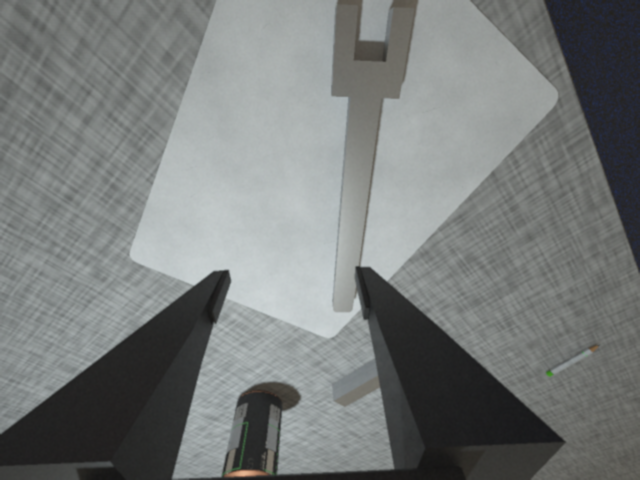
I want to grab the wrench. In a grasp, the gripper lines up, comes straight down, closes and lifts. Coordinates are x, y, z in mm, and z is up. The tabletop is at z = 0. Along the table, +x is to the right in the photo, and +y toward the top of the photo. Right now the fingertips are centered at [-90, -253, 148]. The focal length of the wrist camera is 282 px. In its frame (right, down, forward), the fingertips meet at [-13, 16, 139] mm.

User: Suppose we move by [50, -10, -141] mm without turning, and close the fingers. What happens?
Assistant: It's held firmly, and lifts cleanly.

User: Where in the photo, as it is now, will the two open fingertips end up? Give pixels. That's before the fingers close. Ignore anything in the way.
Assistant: [321, 187] and [385, 185]

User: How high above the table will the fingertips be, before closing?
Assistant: 7 mm
